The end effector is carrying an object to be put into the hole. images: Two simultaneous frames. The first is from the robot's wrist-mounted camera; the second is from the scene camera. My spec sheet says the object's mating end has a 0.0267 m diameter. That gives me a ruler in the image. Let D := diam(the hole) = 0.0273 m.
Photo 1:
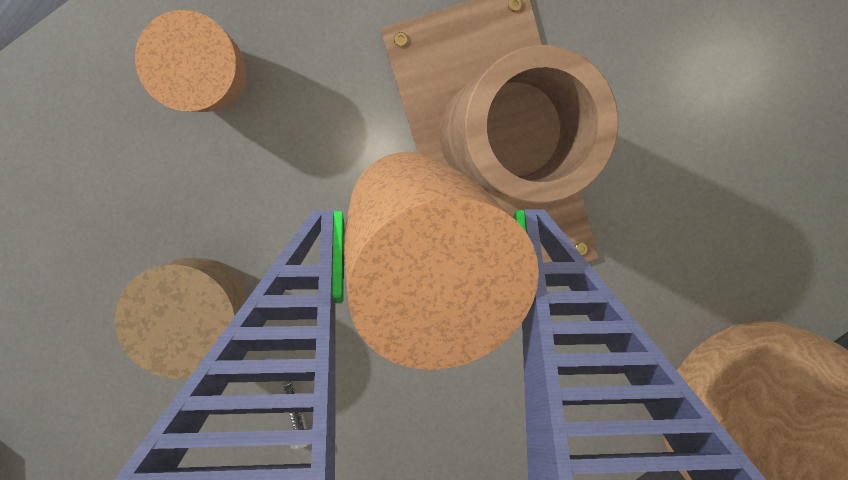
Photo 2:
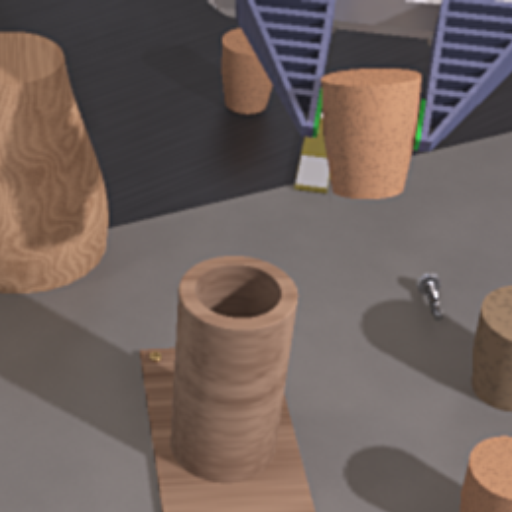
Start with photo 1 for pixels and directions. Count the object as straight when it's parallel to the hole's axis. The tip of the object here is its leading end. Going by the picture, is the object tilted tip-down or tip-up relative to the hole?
tip-up

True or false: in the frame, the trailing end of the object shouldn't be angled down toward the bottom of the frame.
True

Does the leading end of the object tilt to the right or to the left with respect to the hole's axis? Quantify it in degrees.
8° left

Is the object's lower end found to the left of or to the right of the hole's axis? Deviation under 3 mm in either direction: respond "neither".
left

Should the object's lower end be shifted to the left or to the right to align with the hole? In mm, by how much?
34.4 mm right

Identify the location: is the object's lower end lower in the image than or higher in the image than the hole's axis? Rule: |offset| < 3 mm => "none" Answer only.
lower
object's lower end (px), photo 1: (405, 204)
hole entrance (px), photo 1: (542, 125)
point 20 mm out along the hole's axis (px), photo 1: (567, 121)
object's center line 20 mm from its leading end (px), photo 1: (427, 250)
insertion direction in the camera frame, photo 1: [-0.07, -0.14, 0.99]
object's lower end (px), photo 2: (367, 190)
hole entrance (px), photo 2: (238, 290)
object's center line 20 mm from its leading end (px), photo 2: (369, 121)
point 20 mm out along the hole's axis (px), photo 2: (243, 237)
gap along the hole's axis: 31.6 mm
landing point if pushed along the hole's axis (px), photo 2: (351, 275)
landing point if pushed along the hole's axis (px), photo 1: (400, 193)

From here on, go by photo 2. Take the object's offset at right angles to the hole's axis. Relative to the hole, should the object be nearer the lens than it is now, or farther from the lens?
Nearer
